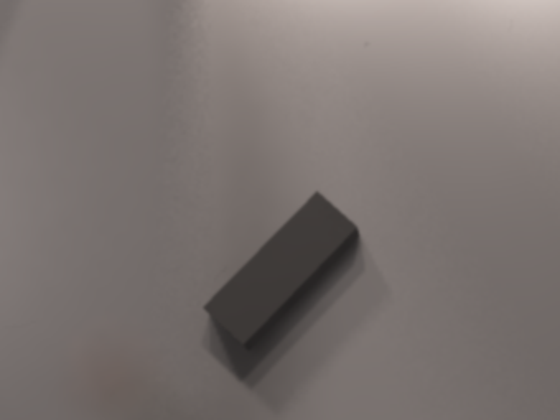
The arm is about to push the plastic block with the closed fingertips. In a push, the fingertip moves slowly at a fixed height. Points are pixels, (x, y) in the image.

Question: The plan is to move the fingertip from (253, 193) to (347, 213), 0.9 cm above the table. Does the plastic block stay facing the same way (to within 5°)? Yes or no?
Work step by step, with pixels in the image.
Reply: In the image, it goes mostly right.
The center of mass is at (282, 270).
The push's line passes above the center of mass.
Pushing right, above the center of mass, turns it clockwise.
Answer: No
